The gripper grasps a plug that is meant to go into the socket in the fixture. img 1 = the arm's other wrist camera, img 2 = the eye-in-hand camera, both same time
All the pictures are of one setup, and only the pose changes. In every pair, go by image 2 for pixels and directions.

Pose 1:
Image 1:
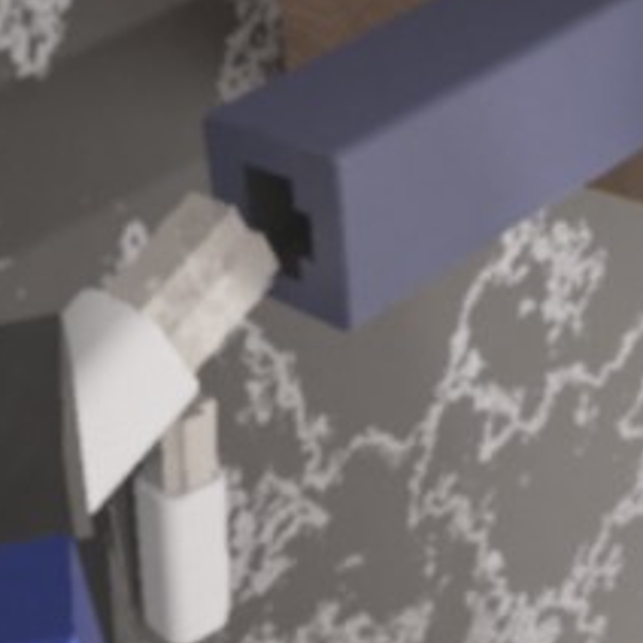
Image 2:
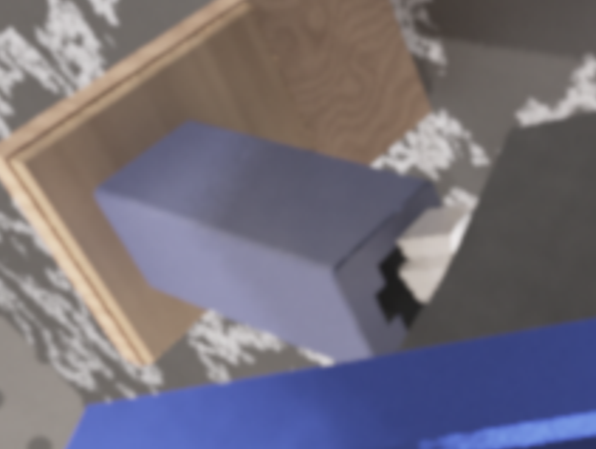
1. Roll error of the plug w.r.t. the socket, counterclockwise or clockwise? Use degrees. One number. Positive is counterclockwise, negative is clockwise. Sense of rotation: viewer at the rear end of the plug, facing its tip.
0.0

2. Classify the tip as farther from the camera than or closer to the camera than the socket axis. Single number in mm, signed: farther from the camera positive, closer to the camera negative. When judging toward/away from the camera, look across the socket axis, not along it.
1.0

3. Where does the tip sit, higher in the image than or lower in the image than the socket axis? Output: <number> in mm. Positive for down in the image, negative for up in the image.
-3.9

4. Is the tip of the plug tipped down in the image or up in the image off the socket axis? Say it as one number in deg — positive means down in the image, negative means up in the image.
11.4

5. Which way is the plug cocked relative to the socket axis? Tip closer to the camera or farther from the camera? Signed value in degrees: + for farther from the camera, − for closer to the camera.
18.4

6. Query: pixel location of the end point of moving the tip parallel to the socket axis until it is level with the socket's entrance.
(423, 255)

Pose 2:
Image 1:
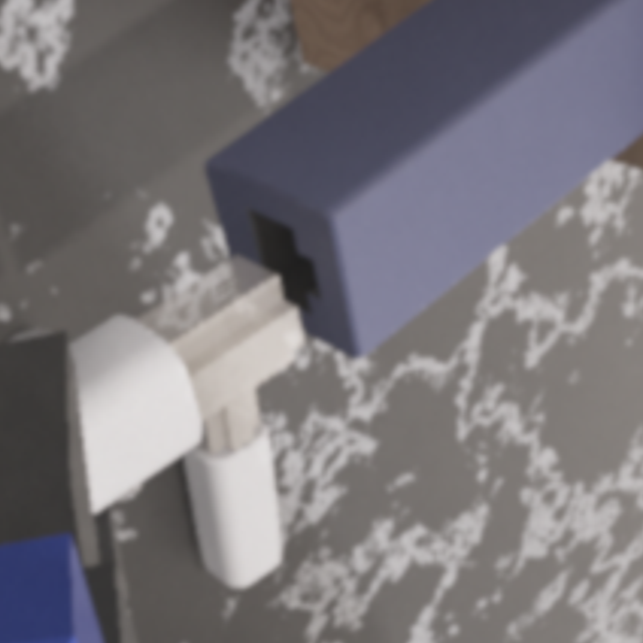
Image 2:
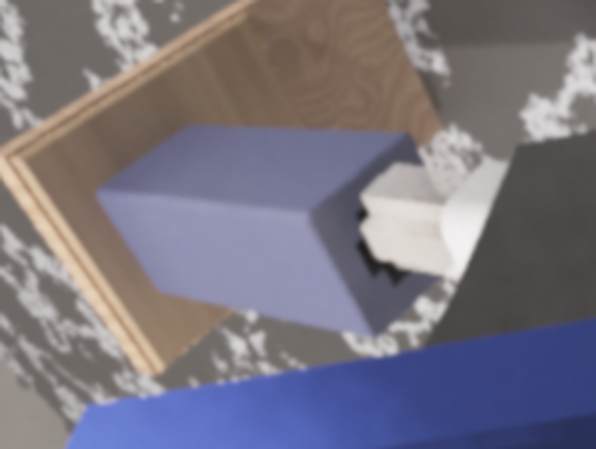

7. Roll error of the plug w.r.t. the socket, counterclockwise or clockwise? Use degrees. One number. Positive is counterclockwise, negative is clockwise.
2.4

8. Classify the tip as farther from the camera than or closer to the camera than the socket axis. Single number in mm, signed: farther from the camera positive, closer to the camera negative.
-3.0

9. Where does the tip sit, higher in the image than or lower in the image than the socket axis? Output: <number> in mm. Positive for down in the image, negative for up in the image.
-2.6

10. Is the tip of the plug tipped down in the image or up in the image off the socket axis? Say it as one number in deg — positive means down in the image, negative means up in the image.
-1.2

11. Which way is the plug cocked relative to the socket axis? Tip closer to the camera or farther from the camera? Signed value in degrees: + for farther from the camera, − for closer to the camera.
-3.7

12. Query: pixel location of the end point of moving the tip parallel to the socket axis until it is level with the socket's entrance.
(378, 213)

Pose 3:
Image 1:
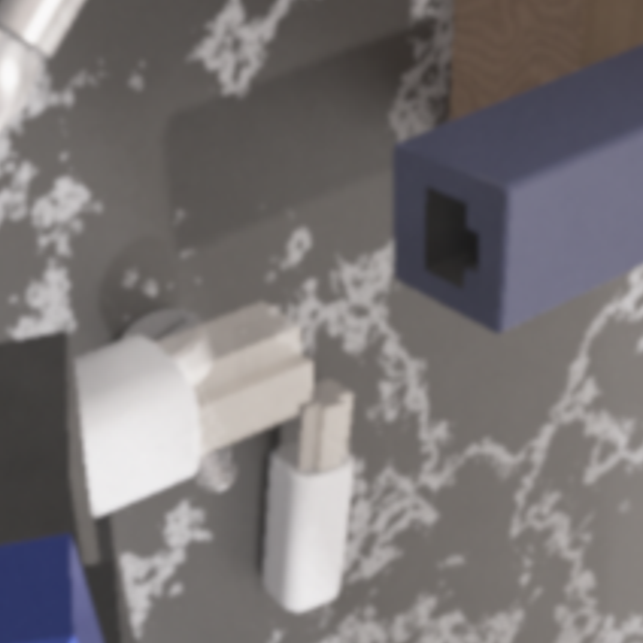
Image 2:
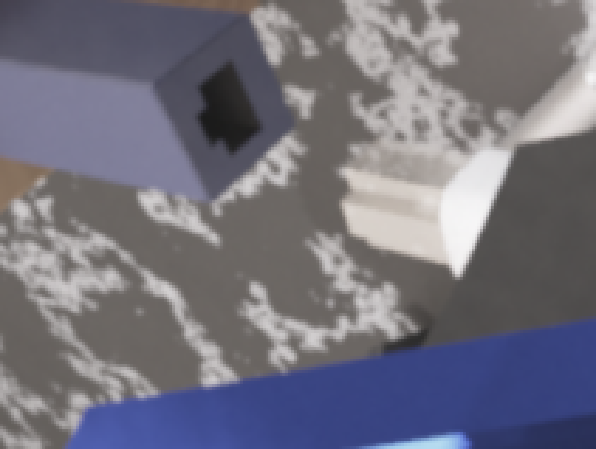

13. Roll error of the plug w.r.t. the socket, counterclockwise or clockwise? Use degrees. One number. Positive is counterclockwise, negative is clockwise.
-2.7

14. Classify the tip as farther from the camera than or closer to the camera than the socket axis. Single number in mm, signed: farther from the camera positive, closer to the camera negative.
-6.3

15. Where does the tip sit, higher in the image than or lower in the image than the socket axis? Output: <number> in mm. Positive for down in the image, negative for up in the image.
7.4

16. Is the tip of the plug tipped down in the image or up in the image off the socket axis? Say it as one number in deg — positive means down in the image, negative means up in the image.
-1.4

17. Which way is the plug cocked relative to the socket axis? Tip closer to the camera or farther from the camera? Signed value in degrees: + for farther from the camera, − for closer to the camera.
-1.7

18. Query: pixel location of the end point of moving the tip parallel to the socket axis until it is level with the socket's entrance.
(187, 154)

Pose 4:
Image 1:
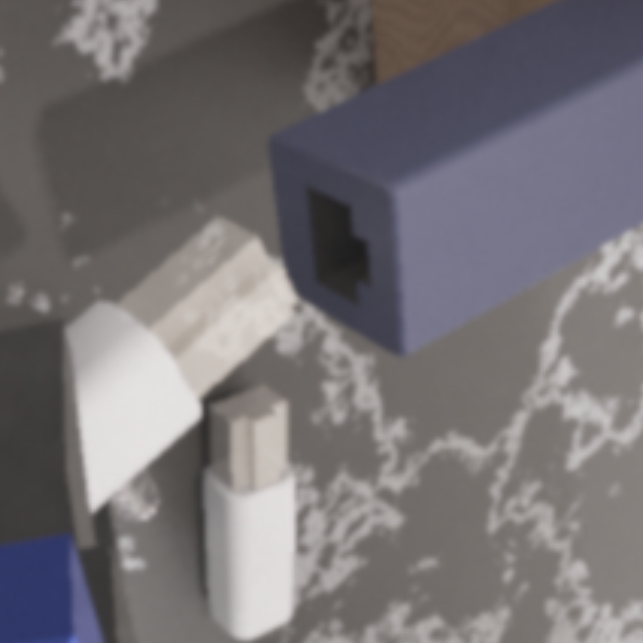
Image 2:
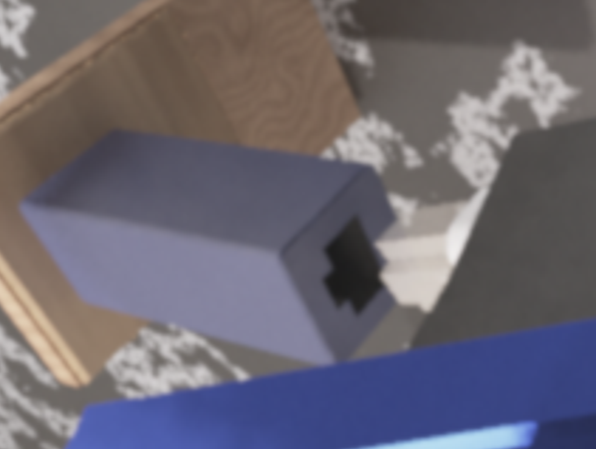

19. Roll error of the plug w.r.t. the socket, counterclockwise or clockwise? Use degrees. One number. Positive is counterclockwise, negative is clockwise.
0.0

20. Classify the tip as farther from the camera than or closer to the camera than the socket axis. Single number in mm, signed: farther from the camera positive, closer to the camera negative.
2.1

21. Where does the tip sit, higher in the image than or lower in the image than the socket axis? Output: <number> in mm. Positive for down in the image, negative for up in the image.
-2.1

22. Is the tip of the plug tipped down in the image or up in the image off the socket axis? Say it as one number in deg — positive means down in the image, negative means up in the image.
10.4

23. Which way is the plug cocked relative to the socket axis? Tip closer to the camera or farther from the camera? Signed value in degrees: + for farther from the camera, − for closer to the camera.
13.2

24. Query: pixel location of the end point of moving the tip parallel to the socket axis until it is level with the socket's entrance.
(370, 252)

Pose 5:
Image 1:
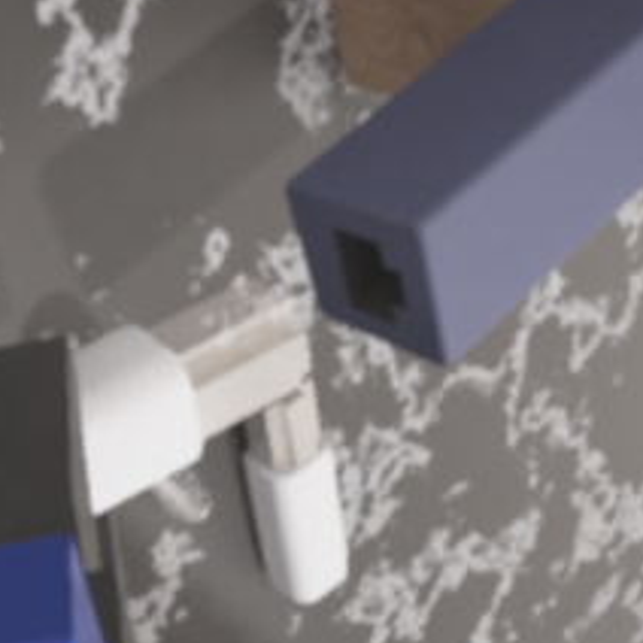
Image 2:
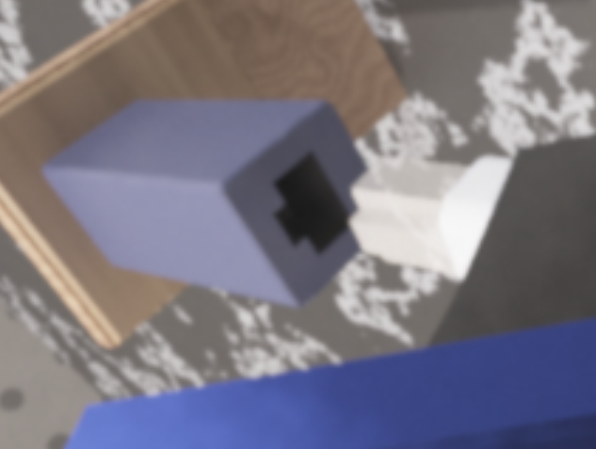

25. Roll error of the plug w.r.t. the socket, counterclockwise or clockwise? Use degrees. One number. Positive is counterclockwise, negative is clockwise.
0.0

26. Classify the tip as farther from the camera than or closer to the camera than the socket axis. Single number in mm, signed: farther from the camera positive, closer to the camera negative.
1.6

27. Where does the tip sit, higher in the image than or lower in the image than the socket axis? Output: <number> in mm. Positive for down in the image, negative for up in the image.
-0.4

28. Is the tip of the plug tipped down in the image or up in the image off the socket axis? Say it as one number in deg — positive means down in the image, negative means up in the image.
-2.2

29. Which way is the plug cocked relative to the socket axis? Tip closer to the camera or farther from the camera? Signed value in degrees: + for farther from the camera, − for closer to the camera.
-11.5

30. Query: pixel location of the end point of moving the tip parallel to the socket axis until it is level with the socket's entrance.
(325, 201)
